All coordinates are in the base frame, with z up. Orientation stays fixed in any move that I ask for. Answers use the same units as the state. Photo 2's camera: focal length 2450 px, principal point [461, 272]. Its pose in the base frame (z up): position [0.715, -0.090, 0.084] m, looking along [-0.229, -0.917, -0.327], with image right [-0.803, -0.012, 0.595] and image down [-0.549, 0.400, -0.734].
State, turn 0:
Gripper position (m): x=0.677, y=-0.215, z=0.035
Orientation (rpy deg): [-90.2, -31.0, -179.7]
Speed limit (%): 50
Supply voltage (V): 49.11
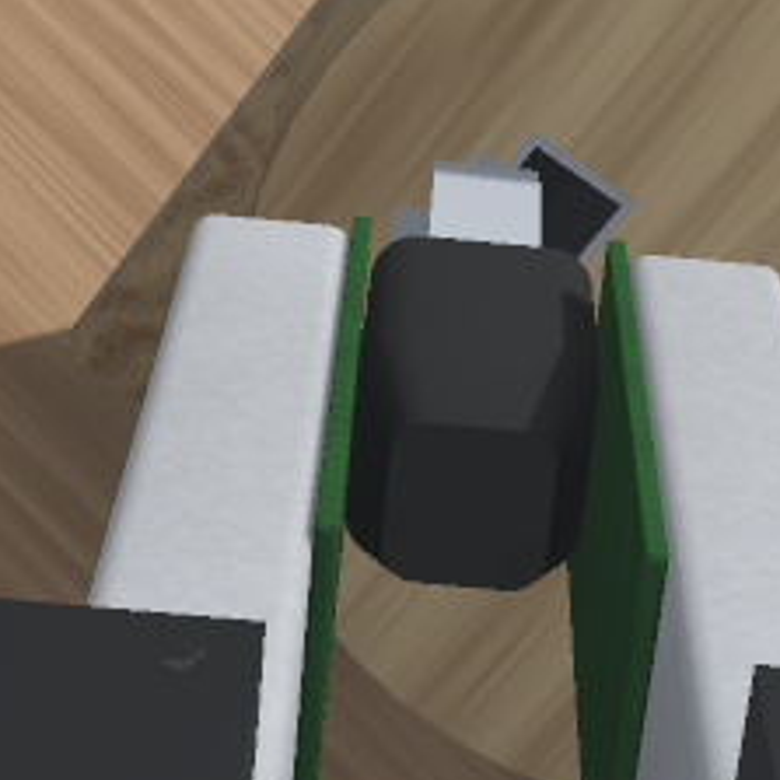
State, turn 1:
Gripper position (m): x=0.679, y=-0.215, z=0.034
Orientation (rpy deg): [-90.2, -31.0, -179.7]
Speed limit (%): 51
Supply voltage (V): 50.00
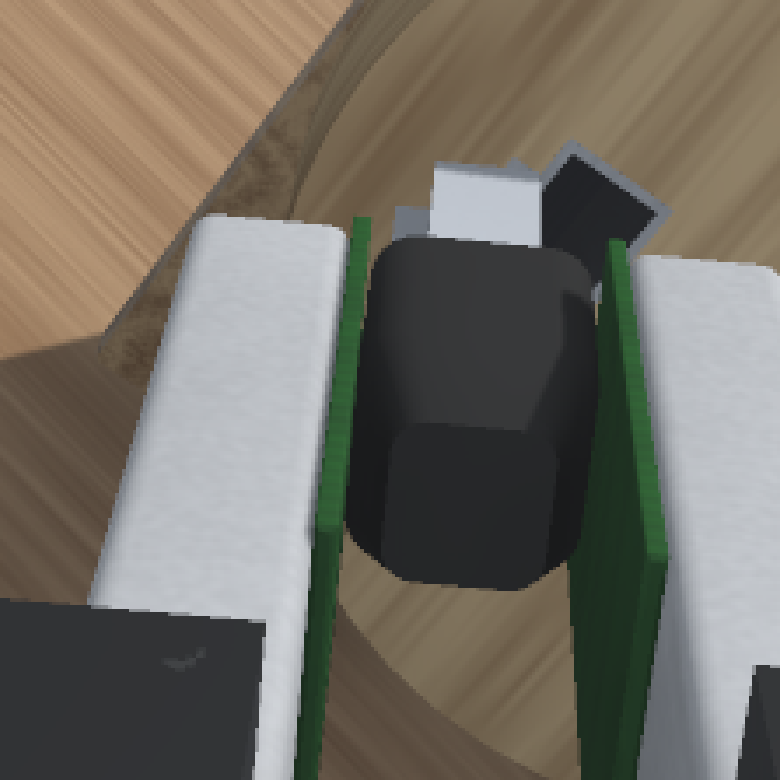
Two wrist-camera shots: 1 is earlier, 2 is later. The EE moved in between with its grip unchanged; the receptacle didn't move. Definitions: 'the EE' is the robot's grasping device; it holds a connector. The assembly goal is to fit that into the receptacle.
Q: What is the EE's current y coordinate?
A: -0.215
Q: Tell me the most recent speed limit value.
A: 51%
